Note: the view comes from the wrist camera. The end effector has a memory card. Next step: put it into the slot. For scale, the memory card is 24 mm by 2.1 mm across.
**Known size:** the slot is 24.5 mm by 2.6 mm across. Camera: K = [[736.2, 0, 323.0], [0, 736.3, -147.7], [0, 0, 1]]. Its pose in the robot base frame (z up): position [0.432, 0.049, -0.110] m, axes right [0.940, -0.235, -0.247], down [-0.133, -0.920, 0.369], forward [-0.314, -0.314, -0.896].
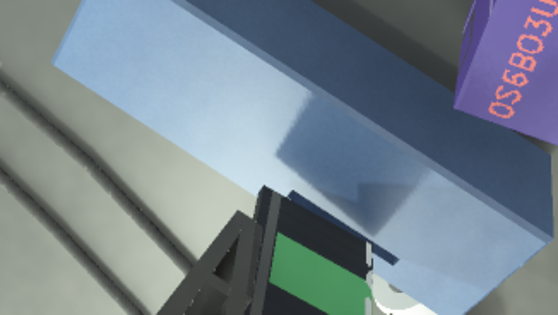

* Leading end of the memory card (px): (315, 218)
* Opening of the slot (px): (342, 227)
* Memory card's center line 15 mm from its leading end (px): (308, 286)
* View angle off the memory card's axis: 43.3 degrees
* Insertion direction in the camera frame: [0.25, -0.37, 0.90]
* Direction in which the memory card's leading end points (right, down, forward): [0.07, -0.29, 0.96]
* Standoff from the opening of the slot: 2.7 mm
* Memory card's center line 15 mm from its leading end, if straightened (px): (293, 290)
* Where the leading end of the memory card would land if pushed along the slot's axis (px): (319, 206)
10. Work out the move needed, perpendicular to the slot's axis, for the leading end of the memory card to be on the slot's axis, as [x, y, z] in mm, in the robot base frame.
[3.5, -5.2, 0.0]
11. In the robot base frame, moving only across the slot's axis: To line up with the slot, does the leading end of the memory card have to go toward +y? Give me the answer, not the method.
No
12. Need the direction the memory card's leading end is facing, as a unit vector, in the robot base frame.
[-0.20, -0.05, -0.98]
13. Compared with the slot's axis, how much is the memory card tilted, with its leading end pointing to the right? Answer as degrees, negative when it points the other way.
-8.9
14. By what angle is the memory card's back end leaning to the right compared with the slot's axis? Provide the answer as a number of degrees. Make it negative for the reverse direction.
8.9
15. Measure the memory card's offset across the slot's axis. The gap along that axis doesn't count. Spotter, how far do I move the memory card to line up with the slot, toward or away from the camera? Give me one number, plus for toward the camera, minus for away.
-3.2 mm
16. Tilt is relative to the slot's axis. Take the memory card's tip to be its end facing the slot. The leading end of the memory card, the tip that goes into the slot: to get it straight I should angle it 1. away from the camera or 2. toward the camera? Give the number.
2
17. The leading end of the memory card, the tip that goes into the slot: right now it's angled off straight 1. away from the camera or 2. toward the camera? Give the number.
1
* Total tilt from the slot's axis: 11.8 degrees
